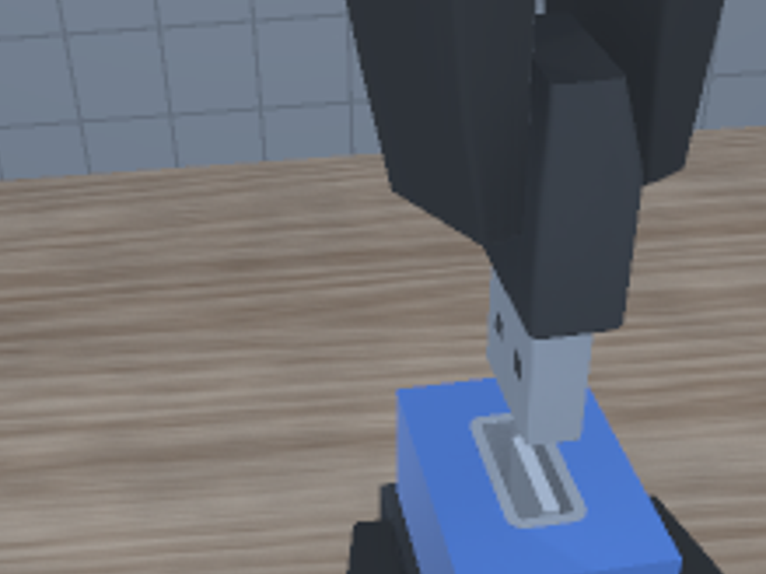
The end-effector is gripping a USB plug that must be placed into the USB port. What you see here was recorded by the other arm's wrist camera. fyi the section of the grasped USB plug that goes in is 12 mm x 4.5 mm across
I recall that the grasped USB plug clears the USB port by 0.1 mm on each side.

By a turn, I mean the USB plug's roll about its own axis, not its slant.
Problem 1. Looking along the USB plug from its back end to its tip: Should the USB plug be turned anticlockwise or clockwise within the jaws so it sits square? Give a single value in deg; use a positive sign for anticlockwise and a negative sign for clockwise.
22
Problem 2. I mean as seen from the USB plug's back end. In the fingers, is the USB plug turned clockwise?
Yes
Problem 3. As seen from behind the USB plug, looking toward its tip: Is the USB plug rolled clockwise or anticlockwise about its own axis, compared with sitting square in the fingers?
Clockwise
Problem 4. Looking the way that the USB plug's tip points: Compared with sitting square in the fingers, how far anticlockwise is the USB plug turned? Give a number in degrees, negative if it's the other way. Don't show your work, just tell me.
-22
